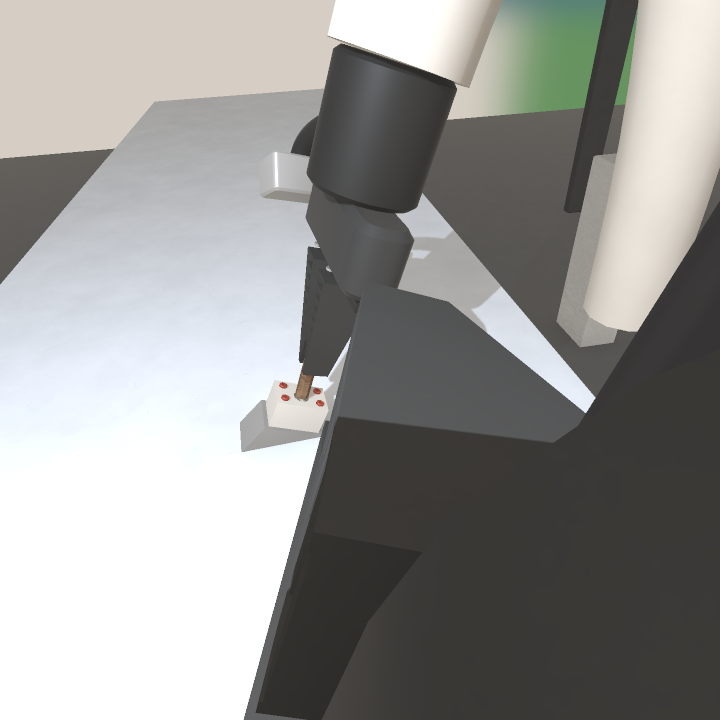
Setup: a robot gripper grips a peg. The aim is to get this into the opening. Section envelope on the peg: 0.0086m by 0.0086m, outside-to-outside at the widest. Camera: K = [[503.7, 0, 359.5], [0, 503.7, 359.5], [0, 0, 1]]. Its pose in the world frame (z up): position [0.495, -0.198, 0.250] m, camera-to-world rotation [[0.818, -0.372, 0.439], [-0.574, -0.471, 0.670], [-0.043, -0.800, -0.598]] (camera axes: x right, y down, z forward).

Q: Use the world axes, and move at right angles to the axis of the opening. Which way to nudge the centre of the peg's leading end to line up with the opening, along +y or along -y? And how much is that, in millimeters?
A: -y, 0.3 mm

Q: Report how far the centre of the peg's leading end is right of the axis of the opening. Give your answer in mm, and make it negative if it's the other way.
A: -0.2

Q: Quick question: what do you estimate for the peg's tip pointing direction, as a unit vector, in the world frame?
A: [-0.30, 0.11, -0.95]

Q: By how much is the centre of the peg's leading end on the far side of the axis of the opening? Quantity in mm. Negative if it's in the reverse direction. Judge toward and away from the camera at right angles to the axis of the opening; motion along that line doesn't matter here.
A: 0.3

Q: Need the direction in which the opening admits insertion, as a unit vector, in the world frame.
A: [-0.39, 0.16, -0.91]

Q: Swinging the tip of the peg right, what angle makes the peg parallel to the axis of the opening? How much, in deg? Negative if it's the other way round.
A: -5.8

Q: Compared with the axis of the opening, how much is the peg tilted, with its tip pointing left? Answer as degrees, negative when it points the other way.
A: -5.8

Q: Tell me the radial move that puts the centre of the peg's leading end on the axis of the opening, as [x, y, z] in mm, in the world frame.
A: [-0.1, -0.3, 0.0]

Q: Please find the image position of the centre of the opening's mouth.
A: [301, 396]

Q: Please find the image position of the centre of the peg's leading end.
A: [301, 395]

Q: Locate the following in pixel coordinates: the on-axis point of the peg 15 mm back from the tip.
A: [306, 378]

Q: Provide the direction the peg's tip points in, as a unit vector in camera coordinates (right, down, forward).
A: [-0.27, 0.82, 0.51]

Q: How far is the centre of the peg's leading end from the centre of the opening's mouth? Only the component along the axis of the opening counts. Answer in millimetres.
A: 0.6 mm

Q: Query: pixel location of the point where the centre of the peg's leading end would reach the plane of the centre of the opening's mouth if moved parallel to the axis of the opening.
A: [301, 396]
